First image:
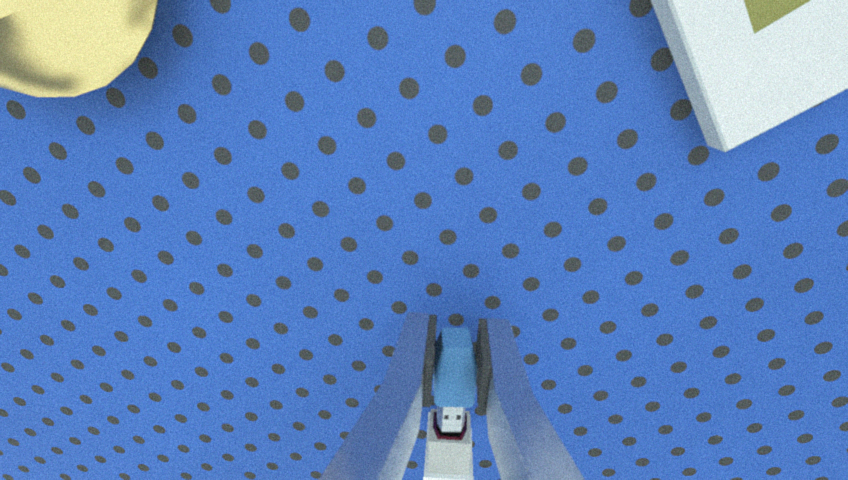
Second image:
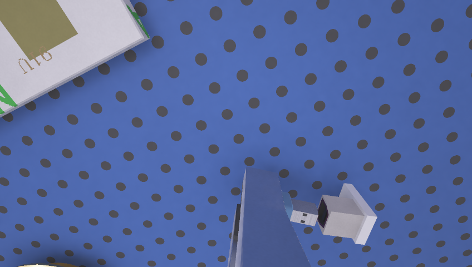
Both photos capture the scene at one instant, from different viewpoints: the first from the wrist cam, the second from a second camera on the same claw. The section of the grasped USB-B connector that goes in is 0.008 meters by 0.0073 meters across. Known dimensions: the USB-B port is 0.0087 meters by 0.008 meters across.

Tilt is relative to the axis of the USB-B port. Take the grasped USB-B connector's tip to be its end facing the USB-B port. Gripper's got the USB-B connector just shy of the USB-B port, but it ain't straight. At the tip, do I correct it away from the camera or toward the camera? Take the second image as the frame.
Away
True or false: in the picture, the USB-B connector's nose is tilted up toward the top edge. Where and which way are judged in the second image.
False
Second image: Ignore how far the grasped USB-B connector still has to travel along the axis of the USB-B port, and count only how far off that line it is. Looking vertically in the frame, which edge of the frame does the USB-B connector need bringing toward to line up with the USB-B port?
The top edge
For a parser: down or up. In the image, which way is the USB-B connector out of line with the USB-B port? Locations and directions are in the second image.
down
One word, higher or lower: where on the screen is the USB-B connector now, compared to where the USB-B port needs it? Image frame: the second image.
lower
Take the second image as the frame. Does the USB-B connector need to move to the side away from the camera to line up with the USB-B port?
Yes
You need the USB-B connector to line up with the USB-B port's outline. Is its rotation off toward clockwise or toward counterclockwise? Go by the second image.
It's off toward counterclockwise.
